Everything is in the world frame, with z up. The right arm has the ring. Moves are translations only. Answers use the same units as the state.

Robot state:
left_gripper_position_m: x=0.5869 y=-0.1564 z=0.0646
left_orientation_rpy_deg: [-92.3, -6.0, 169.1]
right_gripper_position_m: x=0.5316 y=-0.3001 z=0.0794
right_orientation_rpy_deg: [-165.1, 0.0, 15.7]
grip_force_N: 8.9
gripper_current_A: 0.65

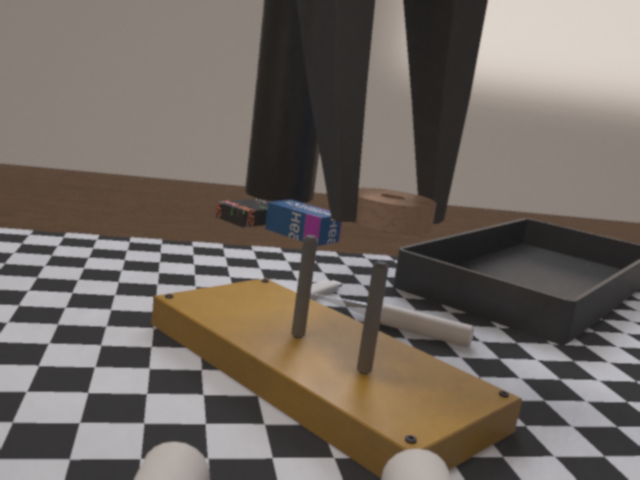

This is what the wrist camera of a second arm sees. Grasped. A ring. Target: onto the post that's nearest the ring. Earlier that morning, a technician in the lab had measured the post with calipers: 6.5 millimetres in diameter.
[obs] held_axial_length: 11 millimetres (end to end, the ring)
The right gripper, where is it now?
x=0.5316 y=-0.3001 z=0.0794

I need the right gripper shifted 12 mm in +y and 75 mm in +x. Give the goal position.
x=0.6066 y=-0.2881 z=0.0794
